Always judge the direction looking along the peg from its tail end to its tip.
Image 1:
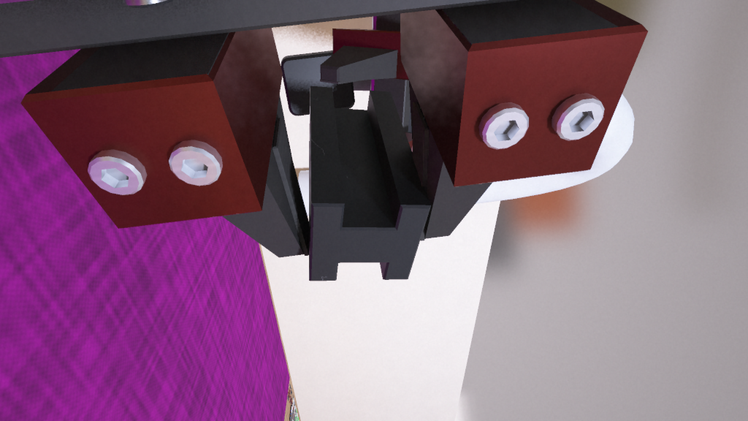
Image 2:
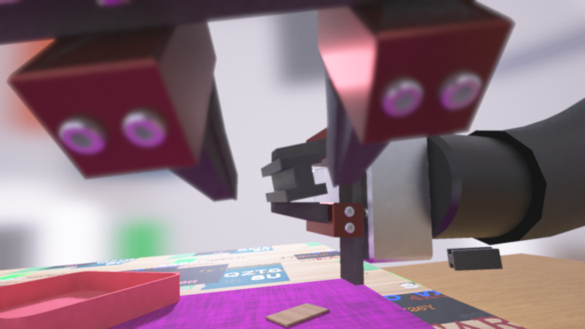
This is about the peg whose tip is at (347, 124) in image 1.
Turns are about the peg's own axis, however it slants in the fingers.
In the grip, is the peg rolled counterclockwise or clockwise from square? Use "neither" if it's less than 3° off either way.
clockwise
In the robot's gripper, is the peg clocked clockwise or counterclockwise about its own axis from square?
clockwise
